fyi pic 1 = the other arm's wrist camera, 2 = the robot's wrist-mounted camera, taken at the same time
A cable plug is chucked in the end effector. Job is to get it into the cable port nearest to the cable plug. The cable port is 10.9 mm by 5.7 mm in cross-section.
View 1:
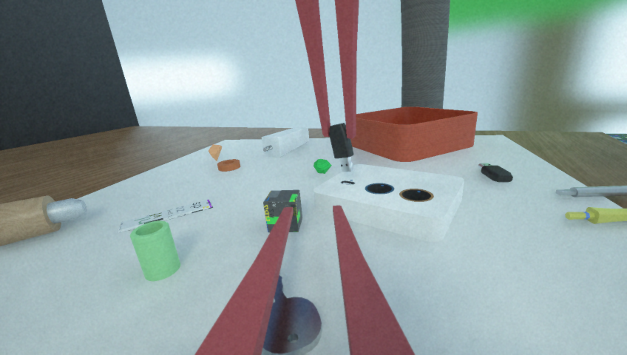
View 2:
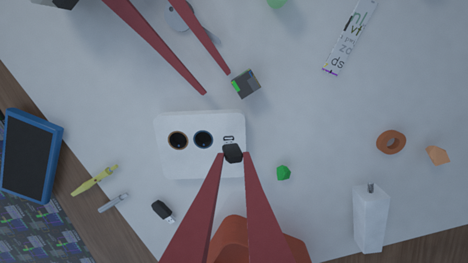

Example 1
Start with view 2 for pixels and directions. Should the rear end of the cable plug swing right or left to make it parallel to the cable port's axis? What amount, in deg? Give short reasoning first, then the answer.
Tip at (228, 142)
30 mm back along its center line: (234, 156)
If it were straight, that would be at (226, 156)
The difference has a component of 7.3 px right
At about 1.2 px/mm, that's 7.3 / 1.2 = 6.1 mm
Its rear end leans asin(6.1 / 30) = 12° that way, so its tip points left
=> Left, 12°
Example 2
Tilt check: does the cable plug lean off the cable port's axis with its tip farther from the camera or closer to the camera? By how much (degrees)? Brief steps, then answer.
Tip at (228, 142)
30 mm back along its center line: (234, 156)
If it were straight, that would be at (226, 156)
The difference has a component of 0.9 px closer to the camera
At about 1.07 px/mm, that's 0.9 / 1.07 = 0.8 mm
Its rear end leans asin(0.8 / 30) = 2° that way, so its tip points farther from the camera
=> Farther, 2°
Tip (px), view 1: (347, 171)
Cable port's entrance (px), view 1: (347, 182)
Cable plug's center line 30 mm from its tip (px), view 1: (338, 132)
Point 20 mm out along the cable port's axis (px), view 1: (346, 158)
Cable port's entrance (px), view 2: (228, 138)
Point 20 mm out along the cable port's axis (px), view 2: (227, 146)
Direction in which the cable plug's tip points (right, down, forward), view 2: [-0.19, -0.34, 0.92]
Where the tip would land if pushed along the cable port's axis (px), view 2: (228, 138)
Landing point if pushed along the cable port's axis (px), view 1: (347, 182)
